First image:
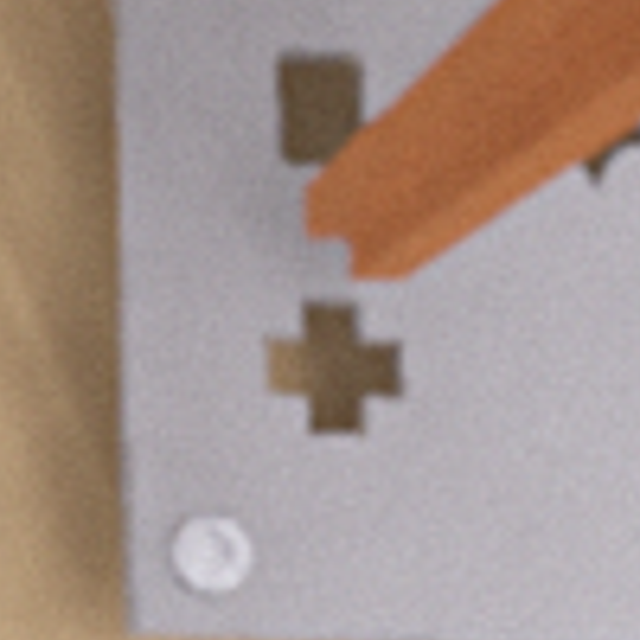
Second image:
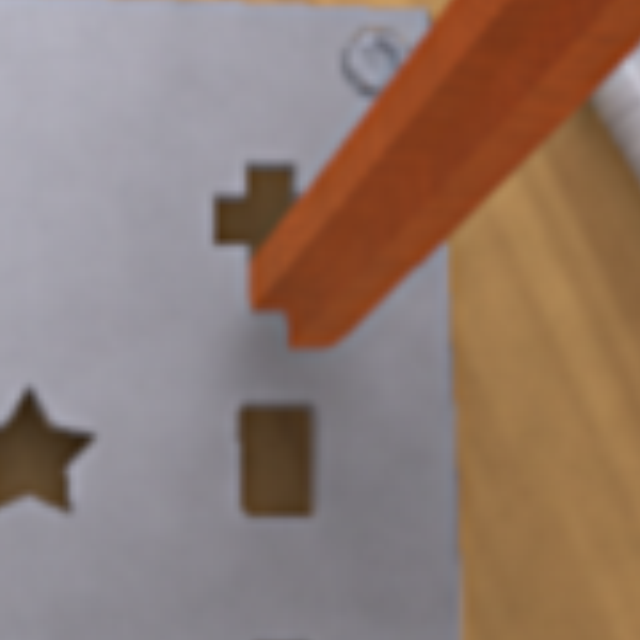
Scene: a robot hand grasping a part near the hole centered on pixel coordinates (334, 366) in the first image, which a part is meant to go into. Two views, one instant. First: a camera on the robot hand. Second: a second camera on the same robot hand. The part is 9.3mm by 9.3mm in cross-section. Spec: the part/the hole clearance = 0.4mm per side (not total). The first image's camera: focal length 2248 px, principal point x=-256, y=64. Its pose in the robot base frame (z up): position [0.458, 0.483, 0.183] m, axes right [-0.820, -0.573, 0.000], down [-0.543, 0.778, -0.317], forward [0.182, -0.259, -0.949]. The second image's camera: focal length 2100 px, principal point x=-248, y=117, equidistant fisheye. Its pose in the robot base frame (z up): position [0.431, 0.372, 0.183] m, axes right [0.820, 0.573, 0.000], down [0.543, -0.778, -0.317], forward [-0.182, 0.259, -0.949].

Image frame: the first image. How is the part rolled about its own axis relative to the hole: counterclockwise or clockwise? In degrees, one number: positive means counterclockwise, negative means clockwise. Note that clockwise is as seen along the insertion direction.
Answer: 1
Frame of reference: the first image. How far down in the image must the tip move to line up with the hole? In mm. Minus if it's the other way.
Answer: 8.4
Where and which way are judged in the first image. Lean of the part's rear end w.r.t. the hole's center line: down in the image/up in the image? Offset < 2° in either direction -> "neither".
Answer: Down
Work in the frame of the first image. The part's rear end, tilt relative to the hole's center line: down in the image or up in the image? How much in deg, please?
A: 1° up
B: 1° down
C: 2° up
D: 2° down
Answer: D
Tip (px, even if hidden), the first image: x=369, y=217
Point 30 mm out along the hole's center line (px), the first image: x=459, y=271
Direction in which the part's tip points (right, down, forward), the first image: [0.01, 0.28, 0.96]
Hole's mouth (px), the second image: x=272, y=221
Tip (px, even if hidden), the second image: x=305, y=290
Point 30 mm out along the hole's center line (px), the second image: x=373, y=101
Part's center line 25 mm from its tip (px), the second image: x=402, y=182
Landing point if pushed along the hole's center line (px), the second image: x=273, y=322
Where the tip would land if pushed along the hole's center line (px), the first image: x=332, y=253
